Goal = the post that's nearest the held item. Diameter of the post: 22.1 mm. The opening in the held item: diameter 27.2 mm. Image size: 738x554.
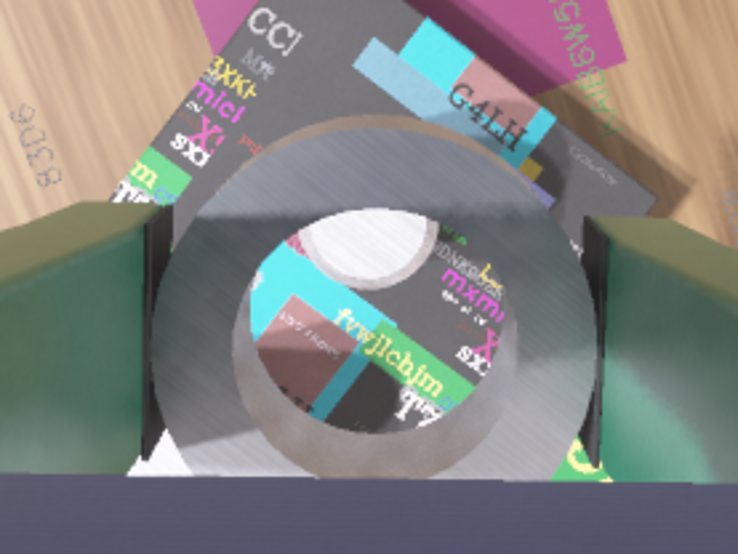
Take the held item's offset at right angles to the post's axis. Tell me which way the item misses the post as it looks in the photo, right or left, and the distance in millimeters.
Right, 1.9 millimeters
